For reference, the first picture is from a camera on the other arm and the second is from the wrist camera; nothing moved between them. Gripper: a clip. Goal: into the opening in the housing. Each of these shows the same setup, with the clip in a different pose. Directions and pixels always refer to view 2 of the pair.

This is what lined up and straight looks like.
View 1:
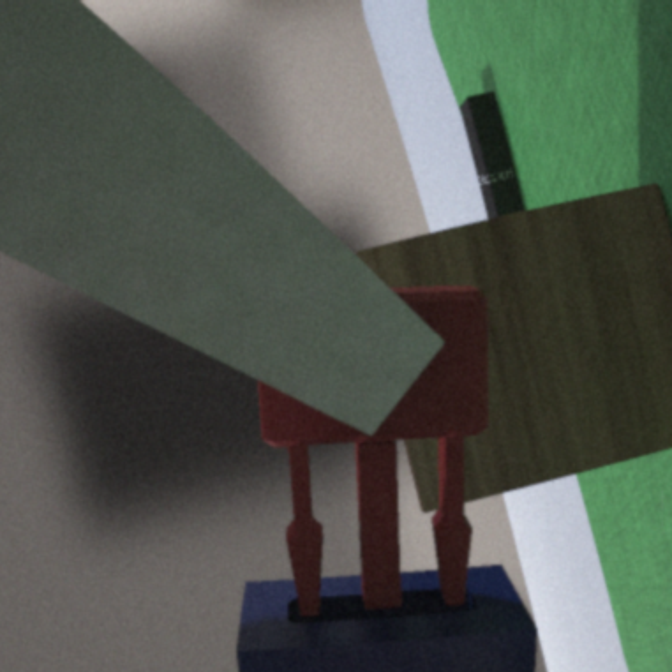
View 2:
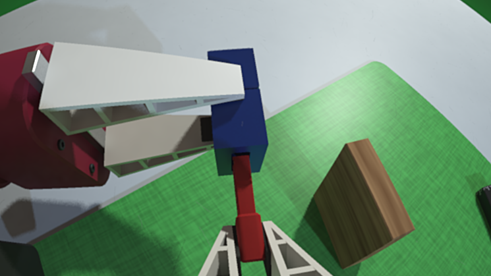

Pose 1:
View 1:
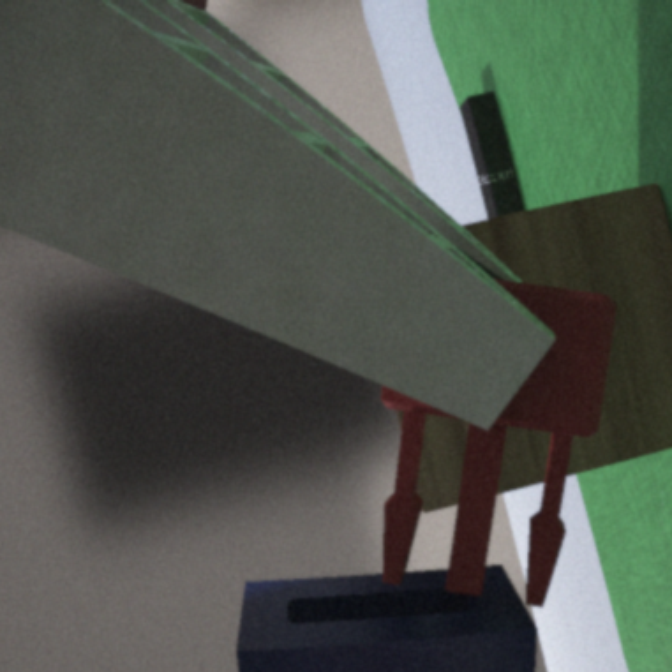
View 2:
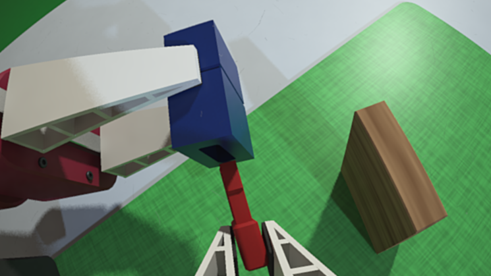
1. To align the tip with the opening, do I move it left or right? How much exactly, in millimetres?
left, 2.4 mm
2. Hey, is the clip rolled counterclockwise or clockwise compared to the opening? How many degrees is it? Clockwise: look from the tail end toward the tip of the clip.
clockwise, 15 deg
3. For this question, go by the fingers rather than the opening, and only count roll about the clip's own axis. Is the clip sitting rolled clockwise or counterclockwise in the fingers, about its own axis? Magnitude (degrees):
clockwise, 1 deg
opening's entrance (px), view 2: (218, 154)
